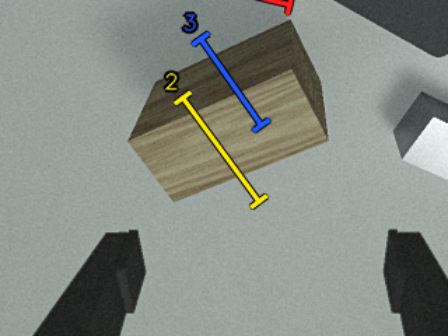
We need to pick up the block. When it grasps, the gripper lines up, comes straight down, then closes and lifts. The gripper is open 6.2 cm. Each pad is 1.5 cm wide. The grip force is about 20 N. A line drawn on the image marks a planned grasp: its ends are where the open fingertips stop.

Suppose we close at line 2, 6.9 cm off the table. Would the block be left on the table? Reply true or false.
true
